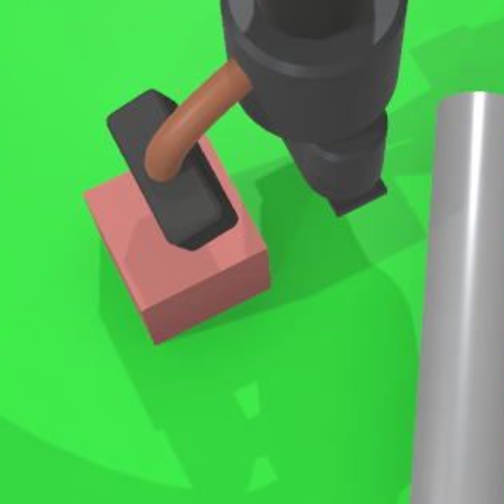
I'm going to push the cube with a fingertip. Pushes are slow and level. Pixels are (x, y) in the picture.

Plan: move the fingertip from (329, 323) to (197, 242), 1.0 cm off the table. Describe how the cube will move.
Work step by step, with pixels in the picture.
In the picture, it goes mostly left.
The center of mass is at (180, 241). Projected to the push's height, it's at (183, 255).
The push's line passes above the center of mass.
Pushing left, above the center of mass, turns it counterclockwise.
Answer: It slides, and turns counterclockwise by about 30° (seen from above).
